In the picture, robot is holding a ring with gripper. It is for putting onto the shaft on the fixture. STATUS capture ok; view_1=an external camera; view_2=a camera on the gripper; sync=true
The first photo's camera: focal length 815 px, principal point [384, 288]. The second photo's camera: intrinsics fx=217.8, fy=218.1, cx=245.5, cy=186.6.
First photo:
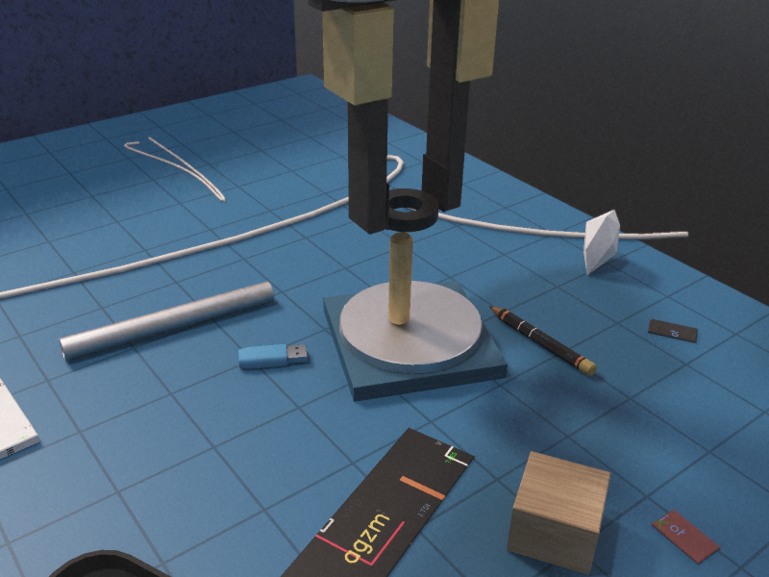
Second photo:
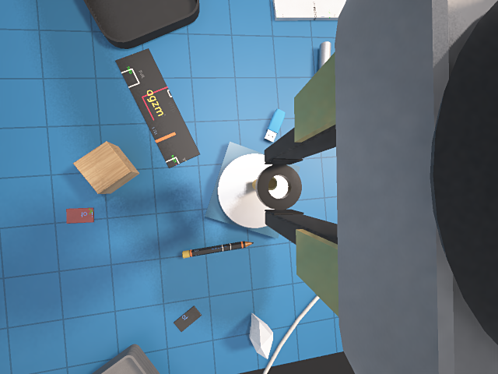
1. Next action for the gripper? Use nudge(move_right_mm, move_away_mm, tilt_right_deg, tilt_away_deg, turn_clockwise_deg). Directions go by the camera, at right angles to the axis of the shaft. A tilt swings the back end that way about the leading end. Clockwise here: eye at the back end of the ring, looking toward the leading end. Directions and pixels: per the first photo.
nudge(-1.6, -3.9, 0, 0, 0)
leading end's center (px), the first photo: [405, 215]
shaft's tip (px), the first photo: [401, 236]
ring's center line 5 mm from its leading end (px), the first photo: [405, 208]
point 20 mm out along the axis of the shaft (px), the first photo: [402, 205]
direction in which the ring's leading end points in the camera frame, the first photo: [-0.01, 0.83, 0.56]
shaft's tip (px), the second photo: [270, 183]
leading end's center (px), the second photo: [277, 187]
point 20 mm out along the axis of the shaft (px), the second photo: [277, 182]
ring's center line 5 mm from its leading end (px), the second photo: [278, 186]
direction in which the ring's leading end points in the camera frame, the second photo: [-0.15, 0.02, 0.99]
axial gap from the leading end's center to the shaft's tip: 11.2 mm
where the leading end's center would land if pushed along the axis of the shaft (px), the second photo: [273, 187]
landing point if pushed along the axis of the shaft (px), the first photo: [404, 232]
